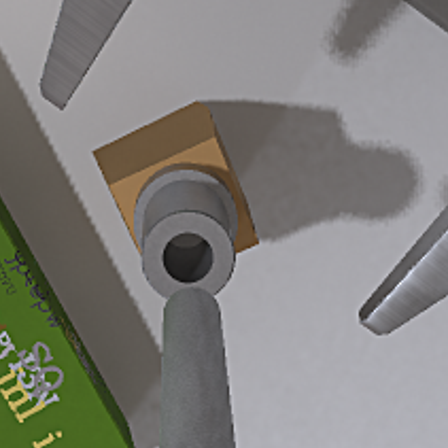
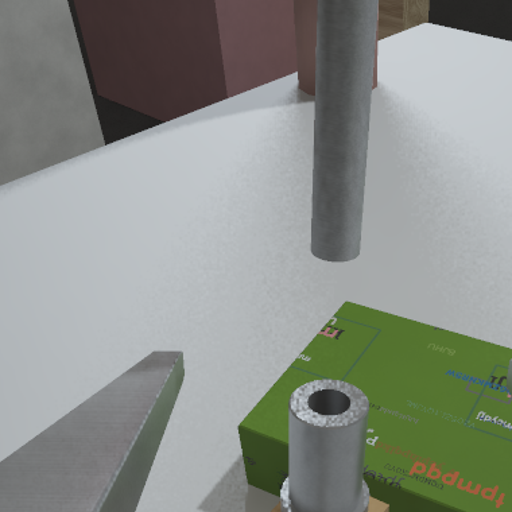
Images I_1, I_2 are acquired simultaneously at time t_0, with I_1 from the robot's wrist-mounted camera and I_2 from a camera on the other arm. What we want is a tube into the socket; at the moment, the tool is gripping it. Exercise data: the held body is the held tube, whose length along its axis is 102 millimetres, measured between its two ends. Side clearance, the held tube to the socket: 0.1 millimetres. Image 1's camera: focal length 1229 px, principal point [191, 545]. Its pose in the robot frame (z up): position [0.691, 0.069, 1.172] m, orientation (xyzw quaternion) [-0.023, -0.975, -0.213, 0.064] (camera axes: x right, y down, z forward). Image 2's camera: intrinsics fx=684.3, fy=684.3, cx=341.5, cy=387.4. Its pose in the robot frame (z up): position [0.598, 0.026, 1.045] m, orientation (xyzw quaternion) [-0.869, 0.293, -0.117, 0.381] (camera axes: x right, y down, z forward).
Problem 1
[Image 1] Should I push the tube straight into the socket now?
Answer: Yes. It's lined up and straight, so guide it straight in.
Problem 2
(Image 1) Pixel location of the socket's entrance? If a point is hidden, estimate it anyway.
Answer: [188, 258]
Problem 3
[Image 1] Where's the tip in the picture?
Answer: [191, 315]
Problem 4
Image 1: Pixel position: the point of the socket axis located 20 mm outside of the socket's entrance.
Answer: [190, 286]
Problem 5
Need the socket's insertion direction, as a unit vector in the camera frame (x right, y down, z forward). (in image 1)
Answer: [-0.02, -0.46, 0.89]
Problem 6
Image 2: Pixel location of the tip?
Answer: [335, 251]
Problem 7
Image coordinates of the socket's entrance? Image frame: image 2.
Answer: [329, 402]
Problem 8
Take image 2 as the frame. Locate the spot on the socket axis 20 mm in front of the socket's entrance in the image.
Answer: [332, 326]
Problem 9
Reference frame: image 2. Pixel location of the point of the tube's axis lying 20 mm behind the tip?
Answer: [340, 145]
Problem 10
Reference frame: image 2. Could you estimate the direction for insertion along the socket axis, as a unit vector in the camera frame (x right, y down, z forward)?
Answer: [-0.04, 0.80, 0.60]
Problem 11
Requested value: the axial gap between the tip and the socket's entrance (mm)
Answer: 36.9
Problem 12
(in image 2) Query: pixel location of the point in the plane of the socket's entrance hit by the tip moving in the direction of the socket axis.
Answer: [329, 401]
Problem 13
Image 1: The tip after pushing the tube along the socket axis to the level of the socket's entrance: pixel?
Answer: [187, 258]
